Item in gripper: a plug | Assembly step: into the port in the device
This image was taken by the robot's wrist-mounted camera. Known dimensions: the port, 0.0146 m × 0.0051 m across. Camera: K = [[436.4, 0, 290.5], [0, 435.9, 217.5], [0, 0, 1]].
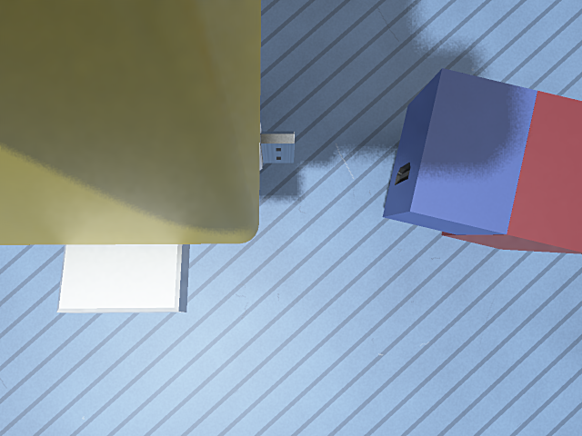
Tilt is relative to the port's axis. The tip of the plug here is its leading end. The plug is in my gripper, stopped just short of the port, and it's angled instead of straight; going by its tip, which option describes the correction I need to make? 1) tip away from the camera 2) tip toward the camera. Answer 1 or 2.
2
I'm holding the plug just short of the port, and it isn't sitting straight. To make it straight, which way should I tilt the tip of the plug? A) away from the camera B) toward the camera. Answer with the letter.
B
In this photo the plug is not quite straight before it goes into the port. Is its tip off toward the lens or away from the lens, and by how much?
Away from the lens, 3.2°
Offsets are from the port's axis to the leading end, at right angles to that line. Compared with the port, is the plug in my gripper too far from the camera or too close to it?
It's too close to the camera.
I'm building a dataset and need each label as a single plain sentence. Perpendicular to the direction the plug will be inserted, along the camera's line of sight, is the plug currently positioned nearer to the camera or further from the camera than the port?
It is positioned nearer to the camera.
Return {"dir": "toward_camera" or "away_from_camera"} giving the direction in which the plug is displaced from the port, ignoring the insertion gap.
{"dir": "toward_camera"}
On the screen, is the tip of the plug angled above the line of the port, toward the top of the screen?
Yes
